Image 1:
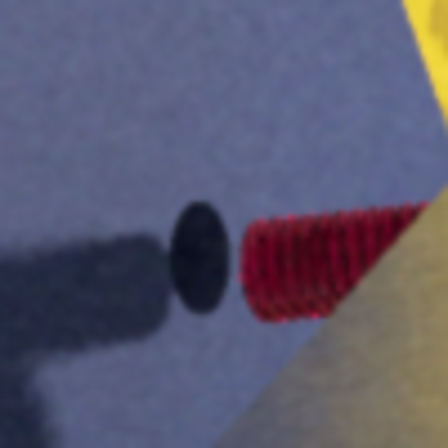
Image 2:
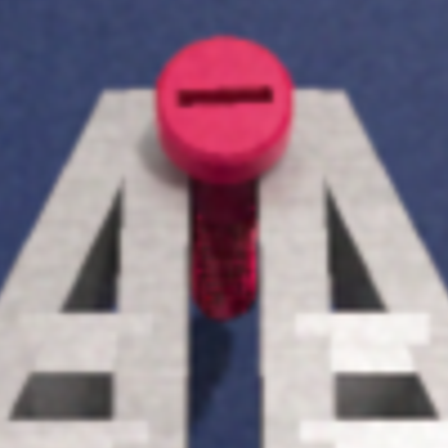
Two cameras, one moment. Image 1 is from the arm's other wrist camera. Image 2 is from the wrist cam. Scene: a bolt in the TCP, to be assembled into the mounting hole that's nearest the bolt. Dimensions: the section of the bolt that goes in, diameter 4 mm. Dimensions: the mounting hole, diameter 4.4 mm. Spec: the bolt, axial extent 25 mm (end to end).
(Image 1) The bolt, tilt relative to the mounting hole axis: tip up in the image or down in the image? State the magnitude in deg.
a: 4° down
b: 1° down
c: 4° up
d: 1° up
a
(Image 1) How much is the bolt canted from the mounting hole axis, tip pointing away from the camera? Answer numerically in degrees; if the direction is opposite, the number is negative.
-6
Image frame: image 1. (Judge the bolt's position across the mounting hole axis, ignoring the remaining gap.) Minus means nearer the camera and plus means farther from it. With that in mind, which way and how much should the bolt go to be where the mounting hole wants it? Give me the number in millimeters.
+1 mm
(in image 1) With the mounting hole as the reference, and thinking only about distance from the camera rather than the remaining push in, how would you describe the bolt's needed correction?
Further from the camera
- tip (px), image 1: (259, 271)
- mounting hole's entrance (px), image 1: (200, 258)
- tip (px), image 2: (222, 290)
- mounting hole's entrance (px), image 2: (224, 286)
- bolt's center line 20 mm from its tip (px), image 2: (224, 136)
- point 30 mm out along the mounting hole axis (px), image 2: (224, 115)
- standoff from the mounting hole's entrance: 0.3 cm
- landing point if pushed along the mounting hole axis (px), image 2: (222, 306)
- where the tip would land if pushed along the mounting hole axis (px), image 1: (186, 274)
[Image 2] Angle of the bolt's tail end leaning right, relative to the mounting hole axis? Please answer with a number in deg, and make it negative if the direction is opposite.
0
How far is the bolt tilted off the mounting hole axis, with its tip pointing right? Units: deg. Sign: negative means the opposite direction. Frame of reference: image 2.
0
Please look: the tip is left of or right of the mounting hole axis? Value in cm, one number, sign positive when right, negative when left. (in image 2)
0.0
